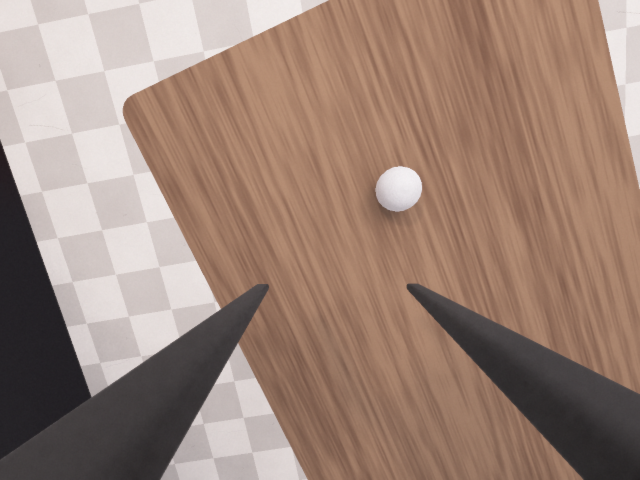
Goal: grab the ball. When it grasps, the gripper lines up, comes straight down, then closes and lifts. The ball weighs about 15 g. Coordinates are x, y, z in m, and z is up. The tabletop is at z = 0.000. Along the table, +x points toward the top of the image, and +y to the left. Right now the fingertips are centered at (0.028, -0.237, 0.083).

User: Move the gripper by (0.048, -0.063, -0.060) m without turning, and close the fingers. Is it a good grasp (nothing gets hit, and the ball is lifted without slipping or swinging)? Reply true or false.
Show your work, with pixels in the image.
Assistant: Open fingertips: (359, 206) and (460, 205)
Their height above the table: 0.023 m
Way in: clear.
The fingers overlap it by 0.010 m from their tips.
They meet a corner or a slope.
That's too steep for friction to hold.
Answer: false
